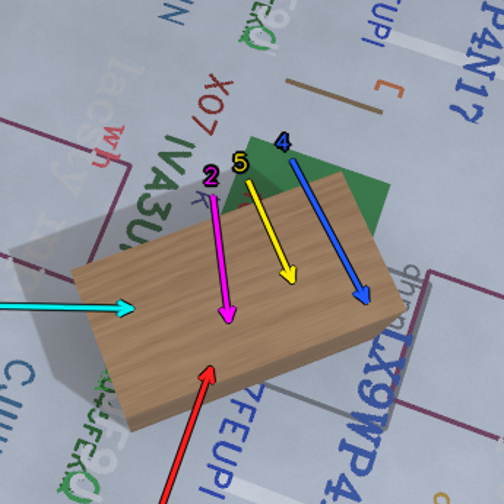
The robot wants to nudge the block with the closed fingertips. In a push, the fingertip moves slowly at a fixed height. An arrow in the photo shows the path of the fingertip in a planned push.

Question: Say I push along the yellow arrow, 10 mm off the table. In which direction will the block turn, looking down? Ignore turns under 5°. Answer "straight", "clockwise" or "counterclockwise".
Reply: clockwise
